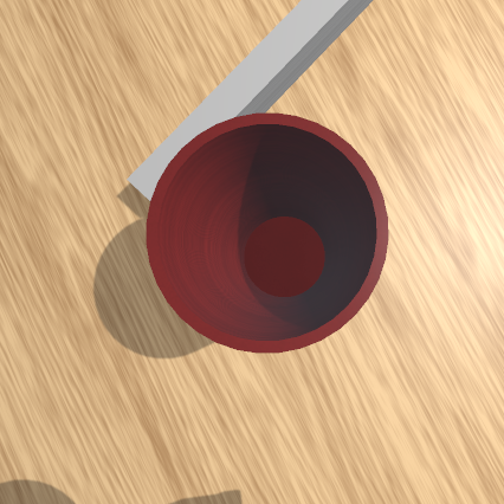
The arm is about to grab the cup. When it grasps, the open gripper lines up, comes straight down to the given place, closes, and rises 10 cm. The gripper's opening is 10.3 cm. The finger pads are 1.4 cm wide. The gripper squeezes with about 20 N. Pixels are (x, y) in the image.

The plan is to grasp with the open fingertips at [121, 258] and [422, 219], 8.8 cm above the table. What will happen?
It's held firmly, and lifts cleanly.
